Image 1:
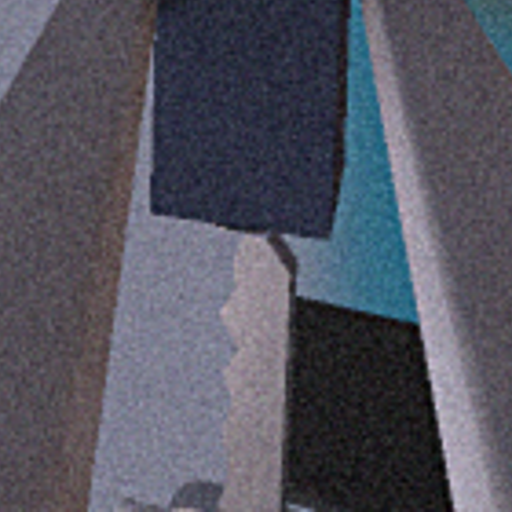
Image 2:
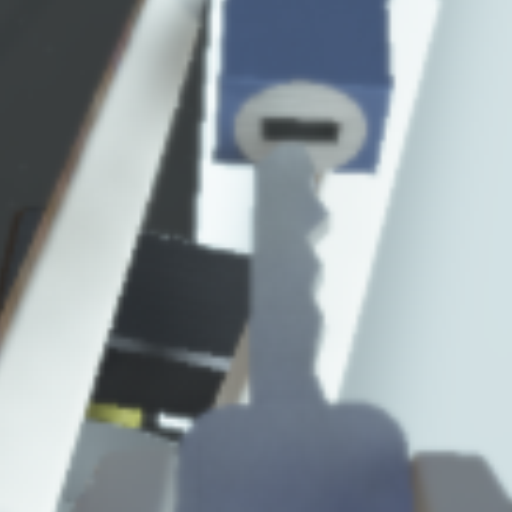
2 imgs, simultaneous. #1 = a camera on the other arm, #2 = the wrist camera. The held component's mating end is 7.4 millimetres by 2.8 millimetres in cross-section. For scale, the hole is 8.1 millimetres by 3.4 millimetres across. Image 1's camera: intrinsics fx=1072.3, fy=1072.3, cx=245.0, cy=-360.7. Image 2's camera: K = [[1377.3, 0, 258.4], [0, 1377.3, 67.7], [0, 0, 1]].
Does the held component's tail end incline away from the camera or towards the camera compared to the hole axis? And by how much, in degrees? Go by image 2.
0.8° away
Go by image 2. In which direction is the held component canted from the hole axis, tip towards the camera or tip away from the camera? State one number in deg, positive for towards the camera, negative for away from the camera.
0.8
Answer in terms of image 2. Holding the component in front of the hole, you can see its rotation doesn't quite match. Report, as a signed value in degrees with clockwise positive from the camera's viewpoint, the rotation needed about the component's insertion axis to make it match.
+7.9 degrees
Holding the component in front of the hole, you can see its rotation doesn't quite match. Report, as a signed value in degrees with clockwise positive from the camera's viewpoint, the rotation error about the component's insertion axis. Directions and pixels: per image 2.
-7.9 degrees
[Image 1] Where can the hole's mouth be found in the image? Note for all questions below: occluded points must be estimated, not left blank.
[251, 193]
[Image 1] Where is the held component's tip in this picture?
[260, 229]
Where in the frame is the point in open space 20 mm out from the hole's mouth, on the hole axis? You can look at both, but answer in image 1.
[245, 384]
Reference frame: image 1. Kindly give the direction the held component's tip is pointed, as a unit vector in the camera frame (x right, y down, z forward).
[0.04, -1.00, -0.04]
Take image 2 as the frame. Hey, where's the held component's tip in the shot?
[292, 153]
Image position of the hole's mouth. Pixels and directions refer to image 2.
[300, 130]
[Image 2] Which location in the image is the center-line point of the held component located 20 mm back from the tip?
[293, 320]
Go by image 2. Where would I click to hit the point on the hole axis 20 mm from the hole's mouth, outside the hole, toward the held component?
[300, 287]
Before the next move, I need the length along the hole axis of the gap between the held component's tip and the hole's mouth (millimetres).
4.2
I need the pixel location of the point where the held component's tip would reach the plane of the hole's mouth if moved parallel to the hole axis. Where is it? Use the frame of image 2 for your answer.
[292, 123]
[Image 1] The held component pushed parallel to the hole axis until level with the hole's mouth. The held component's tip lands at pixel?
[261, 189]
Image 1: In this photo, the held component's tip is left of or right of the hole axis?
right
